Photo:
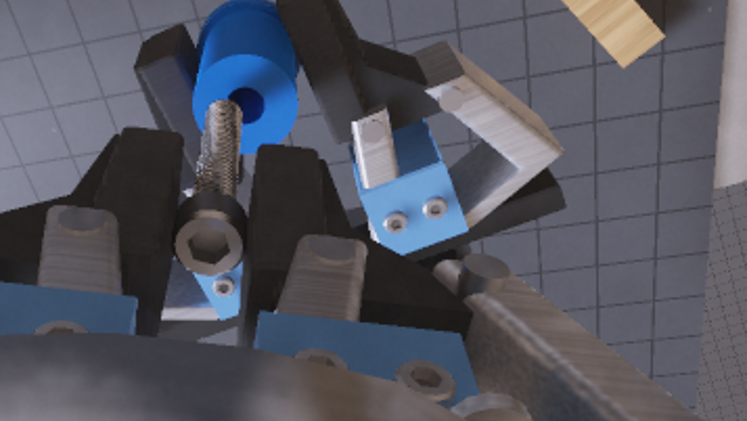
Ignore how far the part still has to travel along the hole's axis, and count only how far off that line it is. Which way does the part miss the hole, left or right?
left
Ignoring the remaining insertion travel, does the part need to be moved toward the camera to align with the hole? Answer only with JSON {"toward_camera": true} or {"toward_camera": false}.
{"toward_camera": true}
